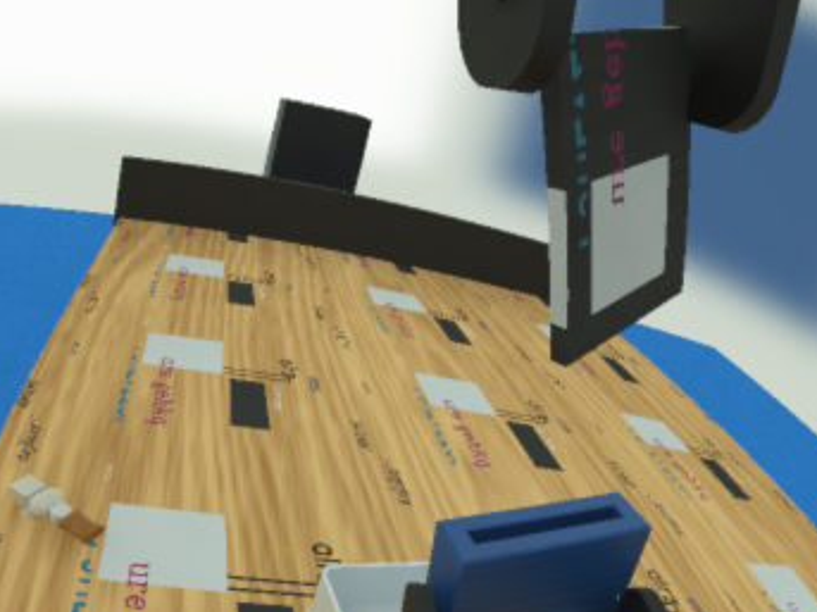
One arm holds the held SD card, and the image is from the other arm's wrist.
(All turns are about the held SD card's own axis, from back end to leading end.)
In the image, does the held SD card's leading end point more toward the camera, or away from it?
Away

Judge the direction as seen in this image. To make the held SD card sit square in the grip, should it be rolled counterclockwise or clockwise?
Clockwise

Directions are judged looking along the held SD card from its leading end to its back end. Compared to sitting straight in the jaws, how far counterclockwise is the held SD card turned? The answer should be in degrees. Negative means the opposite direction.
-20
